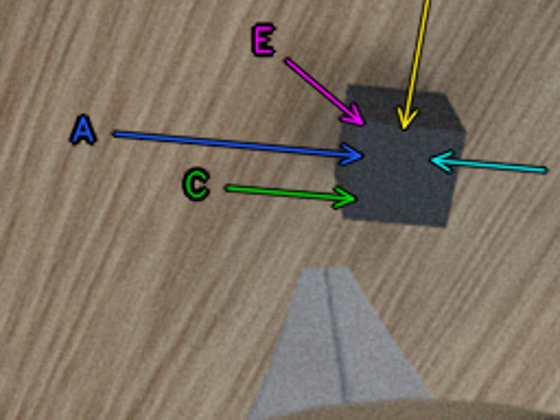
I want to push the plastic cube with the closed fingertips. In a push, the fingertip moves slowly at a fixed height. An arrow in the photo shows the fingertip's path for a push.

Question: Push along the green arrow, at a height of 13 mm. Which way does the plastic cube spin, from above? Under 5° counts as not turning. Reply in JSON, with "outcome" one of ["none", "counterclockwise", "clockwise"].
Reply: {"outcome": "counterclockwise"}
